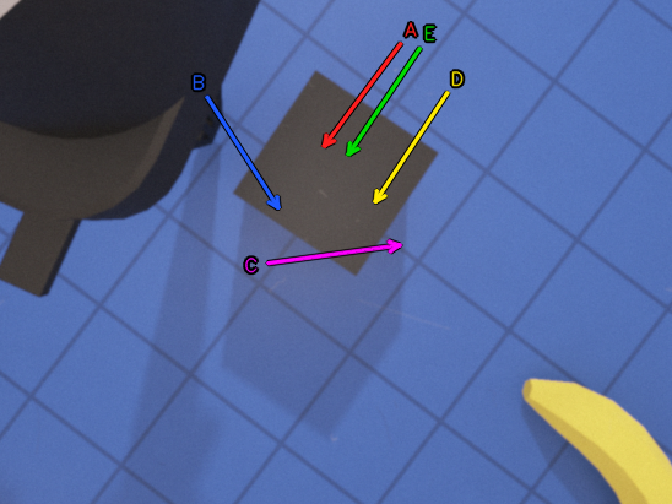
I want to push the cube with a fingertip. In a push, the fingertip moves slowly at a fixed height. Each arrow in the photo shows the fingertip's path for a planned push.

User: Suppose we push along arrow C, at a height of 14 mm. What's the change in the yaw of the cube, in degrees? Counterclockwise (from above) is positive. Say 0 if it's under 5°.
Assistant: 36
